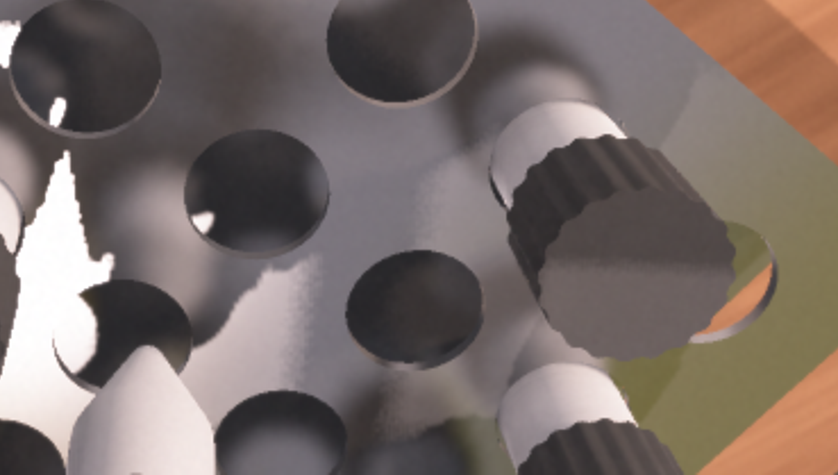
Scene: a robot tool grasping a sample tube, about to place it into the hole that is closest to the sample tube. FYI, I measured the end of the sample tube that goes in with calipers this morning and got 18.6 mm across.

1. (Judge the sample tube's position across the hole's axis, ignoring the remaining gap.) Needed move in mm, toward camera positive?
2 mm

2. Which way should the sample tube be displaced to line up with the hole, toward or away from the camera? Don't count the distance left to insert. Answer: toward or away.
toward

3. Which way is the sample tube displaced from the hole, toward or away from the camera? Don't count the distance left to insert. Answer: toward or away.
away

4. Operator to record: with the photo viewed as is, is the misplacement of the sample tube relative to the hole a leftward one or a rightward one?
Rightward

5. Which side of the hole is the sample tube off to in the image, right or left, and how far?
Right, 4 mm

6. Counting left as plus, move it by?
4 mm
